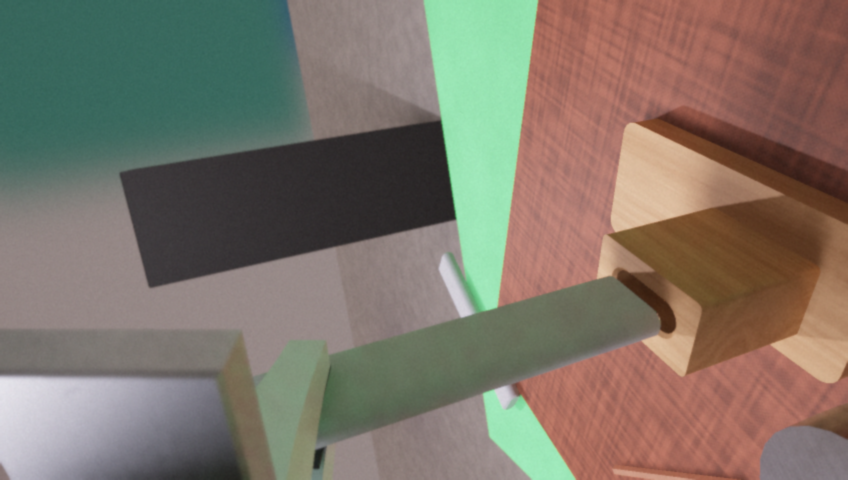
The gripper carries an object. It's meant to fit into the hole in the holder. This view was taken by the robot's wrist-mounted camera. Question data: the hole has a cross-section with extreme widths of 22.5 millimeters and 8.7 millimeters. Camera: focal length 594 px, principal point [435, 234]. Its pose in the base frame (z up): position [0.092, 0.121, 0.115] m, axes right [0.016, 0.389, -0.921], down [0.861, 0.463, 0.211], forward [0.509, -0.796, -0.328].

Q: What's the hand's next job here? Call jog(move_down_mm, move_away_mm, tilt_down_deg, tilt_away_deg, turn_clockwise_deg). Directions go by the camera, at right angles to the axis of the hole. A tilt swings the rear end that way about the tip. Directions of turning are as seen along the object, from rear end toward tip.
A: jog(0.1, -0.2, 0, 0, 0)
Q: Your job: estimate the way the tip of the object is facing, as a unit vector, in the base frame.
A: [0.00, 0.00, -1.00]
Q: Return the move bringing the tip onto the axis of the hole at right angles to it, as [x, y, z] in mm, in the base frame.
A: [-0.1, 0.2, 0.0]
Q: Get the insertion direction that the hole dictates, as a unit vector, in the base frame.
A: [0.00, 0.00, -1.00]
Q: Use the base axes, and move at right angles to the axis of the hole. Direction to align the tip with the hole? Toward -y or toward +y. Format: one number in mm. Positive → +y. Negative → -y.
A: 0.2
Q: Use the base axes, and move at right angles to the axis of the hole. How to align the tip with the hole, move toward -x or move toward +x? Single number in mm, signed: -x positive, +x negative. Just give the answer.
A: 0.1
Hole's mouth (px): [641, 301]
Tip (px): [633, 303]
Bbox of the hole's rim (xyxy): [613, 271, 673, 334]
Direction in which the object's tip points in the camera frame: [0.92, -0.21, 0.33]
